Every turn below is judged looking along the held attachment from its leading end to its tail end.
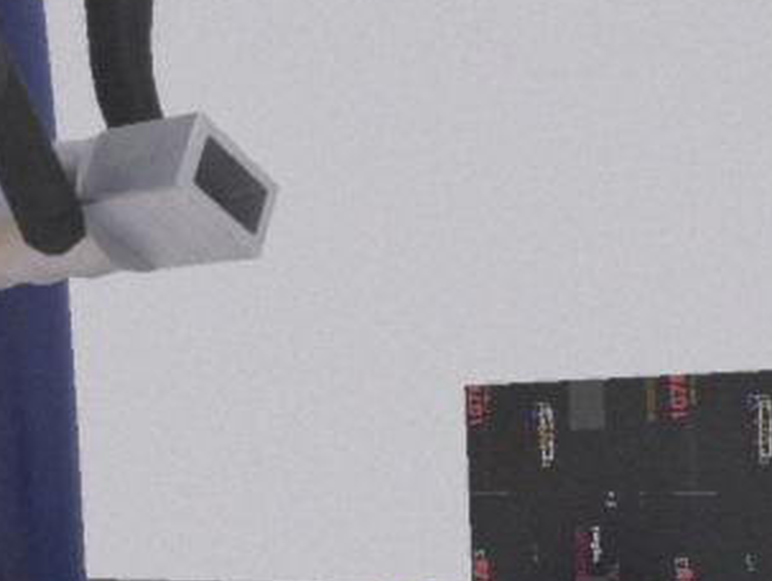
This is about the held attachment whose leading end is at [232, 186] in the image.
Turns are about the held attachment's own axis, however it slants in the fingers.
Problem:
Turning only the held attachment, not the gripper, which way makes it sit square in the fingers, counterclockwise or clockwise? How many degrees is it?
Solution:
counterclockwise, 30 deg
